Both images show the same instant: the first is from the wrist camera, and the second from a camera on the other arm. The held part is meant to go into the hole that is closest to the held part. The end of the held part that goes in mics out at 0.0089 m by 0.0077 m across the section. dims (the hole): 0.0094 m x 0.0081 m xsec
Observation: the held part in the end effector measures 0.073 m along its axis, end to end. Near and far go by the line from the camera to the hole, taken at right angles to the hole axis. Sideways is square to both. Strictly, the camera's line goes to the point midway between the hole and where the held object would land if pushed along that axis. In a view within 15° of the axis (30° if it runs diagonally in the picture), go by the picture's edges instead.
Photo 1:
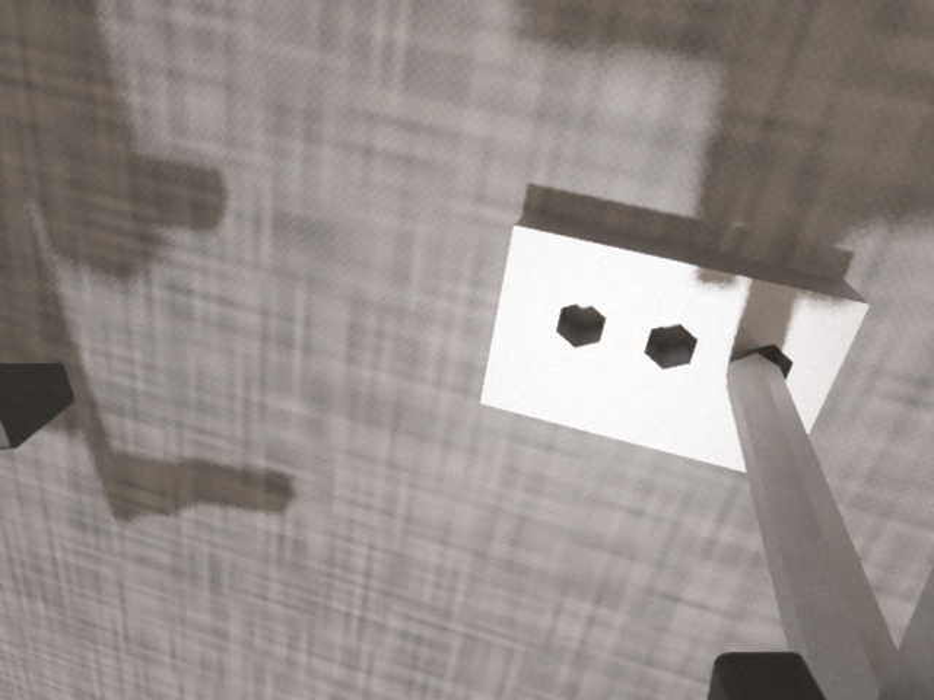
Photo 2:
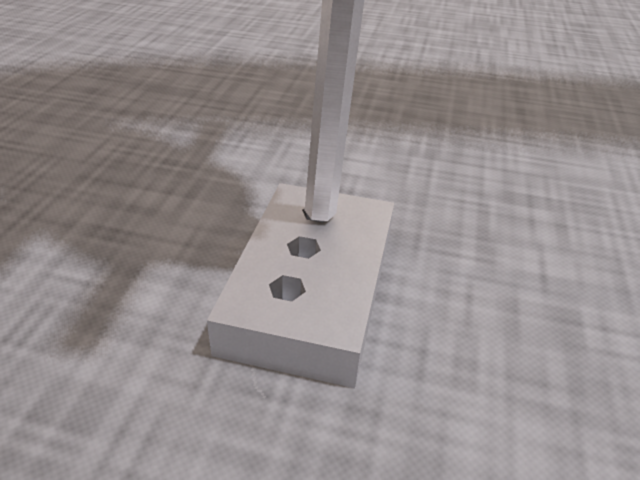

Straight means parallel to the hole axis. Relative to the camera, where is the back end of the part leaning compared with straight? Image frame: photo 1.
Away from the camera
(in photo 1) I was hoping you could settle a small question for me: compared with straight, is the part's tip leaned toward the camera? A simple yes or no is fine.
Yes
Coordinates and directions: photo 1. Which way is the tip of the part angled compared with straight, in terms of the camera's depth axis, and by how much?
Toward the camera, 2°
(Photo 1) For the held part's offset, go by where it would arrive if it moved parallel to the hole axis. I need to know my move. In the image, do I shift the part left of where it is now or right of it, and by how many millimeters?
Right of it, 2.1 mm
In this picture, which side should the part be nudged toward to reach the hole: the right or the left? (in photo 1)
It should be nudged toward the right.
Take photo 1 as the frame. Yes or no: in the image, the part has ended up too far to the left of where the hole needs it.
Yes
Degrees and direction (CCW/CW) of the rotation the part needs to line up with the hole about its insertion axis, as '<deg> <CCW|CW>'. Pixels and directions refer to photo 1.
10 CW
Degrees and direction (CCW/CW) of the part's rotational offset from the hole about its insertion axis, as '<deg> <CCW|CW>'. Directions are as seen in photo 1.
10 CCW
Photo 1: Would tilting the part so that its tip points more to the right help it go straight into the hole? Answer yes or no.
no
